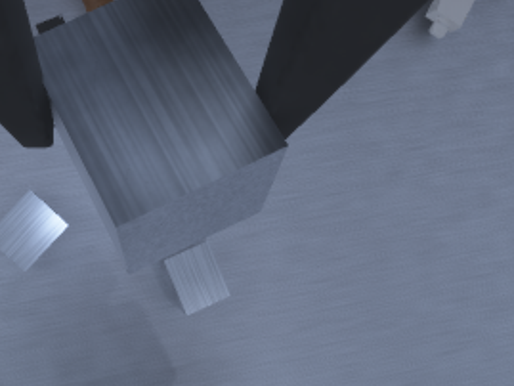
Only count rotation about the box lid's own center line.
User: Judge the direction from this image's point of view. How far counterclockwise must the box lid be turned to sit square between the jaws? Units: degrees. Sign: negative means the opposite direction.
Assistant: -26

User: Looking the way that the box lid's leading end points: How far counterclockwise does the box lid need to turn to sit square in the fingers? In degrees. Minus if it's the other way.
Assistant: -26
